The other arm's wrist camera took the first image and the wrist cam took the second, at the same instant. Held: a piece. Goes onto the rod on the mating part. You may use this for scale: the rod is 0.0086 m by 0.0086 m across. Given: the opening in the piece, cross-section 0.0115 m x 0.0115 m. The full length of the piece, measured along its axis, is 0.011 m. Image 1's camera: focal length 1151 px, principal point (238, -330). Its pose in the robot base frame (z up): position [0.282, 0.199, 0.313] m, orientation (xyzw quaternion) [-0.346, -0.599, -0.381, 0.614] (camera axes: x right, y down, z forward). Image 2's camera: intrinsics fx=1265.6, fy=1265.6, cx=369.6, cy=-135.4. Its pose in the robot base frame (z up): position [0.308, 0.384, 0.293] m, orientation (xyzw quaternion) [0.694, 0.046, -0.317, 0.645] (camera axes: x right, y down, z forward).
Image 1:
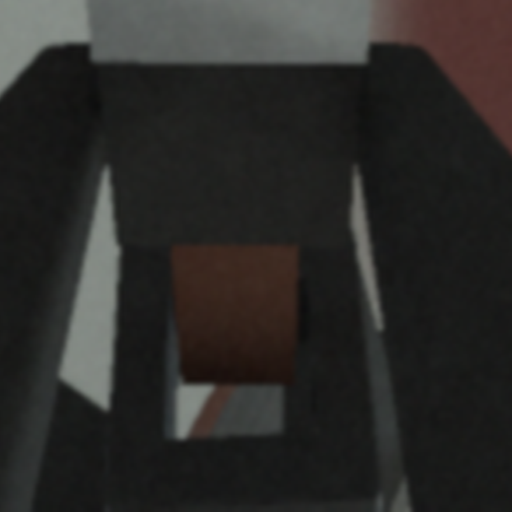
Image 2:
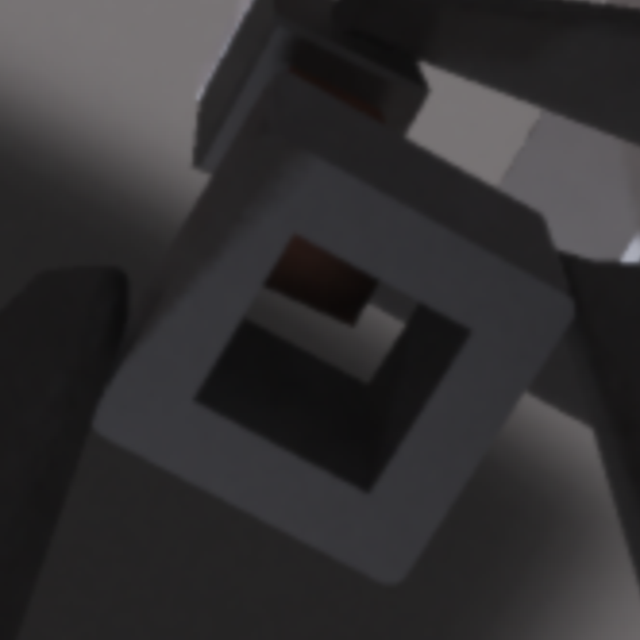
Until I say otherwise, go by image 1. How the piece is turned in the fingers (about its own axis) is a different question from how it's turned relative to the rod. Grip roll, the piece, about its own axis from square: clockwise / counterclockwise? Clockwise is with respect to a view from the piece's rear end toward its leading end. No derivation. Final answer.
clockwise
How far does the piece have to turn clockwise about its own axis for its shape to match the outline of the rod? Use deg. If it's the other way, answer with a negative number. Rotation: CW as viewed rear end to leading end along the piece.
-1.7
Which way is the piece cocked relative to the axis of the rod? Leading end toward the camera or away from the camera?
toward
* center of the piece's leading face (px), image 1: (239, 353)
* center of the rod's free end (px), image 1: (237, 329)
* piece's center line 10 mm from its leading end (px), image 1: (244, 410)
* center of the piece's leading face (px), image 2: (336, 271)
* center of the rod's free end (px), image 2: (328, 248)
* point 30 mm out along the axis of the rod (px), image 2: (370, 563)
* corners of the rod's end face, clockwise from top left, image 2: (301, 167), (414, 221), (353, 328), (240, 276)
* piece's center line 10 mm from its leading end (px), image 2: (332, 352)
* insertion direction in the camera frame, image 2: [-0.09, -0.16, 0.98]
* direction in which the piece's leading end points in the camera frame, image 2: [-0.01, -0.15, 0.99]
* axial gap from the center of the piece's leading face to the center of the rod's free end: 2.5 mm
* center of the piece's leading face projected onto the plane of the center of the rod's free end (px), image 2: (333, 253)
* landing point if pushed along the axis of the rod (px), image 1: (239, 335)
